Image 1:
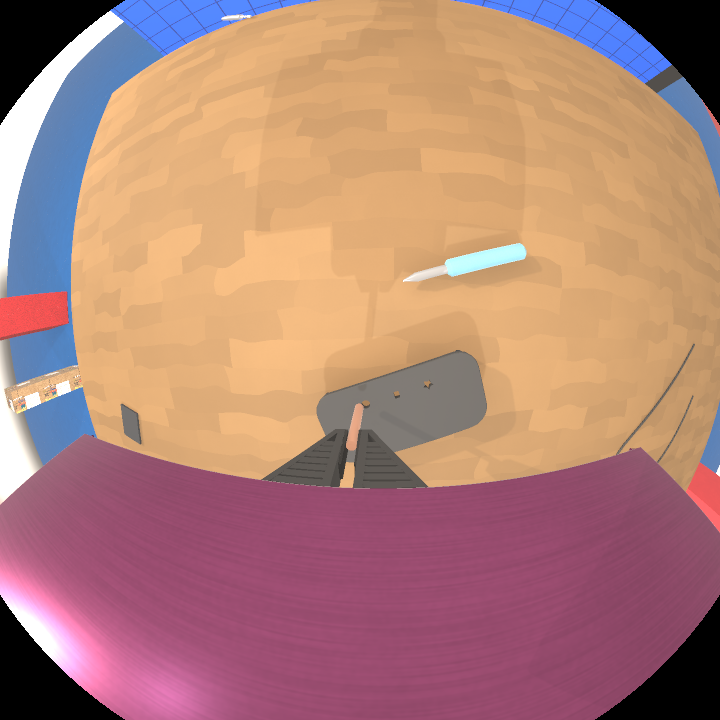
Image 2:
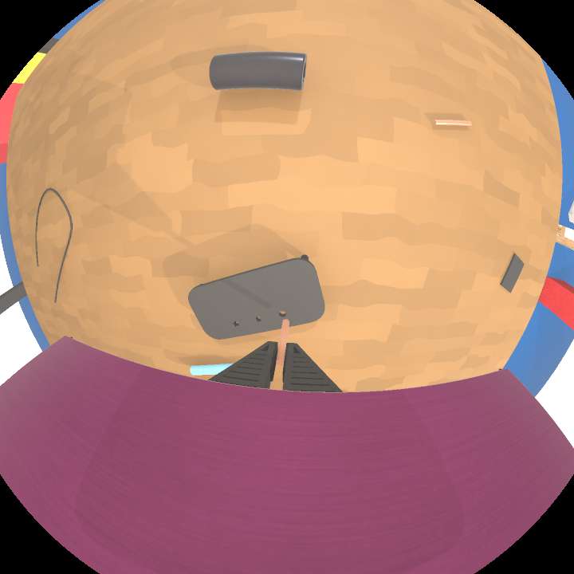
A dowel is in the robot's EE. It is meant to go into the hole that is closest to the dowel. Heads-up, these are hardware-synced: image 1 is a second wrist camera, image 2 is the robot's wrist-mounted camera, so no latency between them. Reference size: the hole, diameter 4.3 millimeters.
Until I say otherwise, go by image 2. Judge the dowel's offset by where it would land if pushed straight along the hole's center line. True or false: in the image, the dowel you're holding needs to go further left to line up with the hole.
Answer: True
